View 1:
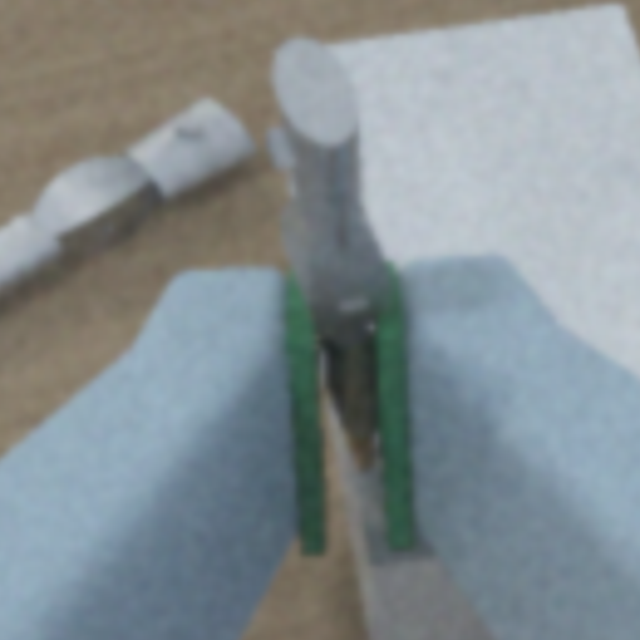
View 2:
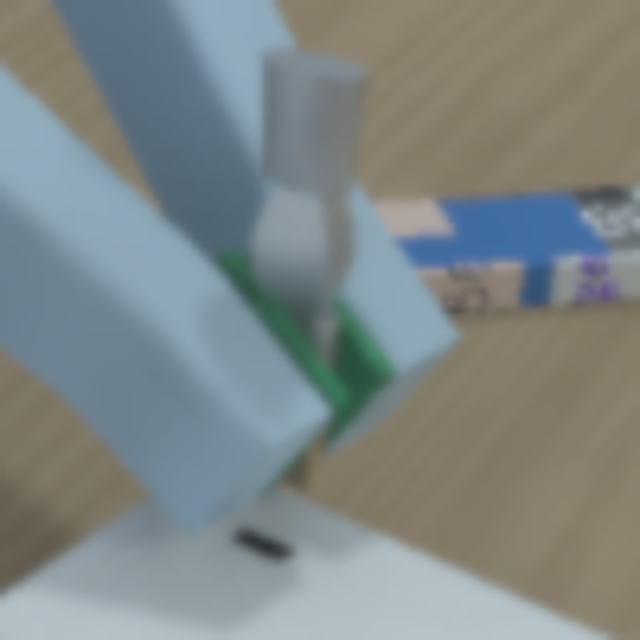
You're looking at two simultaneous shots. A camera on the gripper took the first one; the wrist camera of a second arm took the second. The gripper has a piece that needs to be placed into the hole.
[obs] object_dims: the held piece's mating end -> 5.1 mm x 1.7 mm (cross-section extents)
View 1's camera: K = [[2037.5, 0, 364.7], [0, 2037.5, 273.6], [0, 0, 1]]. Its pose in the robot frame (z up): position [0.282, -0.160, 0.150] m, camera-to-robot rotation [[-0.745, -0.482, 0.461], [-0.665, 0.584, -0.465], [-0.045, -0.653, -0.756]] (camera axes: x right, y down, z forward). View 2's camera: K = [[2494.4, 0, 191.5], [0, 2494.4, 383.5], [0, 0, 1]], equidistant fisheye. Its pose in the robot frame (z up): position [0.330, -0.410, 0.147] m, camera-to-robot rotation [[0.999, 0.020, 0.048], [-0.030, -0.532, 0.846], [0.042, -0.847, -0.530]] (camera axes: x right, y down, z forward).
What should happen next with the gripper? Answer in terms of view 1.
Swing the piece's tail end 2.2 degrees farther from the camera, pivoting on its tip. Turn it 8.7 degrees clockwise, as seen from its tail end. Shift the piece 7.0 mm right and 3.3 mm farther from the camera. Then push it straight in.
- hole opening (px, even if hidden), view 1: (447, 423)
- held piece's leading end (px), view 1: (359, 447)
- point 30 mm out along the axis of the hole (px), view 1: (441, 163)
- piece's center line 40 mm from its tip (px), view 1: (315, 93)
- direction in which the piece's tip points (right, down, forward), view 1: [0.07, 0.62, 0.78]
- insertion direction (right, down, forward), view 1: [0.05, 0.65, 0.76]
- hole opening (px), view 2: (261, 545)
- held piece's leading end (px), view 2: (290, 481)
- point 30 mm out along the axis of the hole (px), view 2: (282, 245)
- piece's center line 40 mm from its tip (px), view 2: (314, 67)
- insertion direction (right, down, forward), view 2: [-0.04, 0.85, 0.53]
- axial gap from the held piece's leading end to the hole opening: 1.9 mm
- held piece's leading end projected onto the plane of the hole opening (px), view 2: (289, 498)
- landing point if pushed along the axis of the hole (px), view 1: (360, 461)
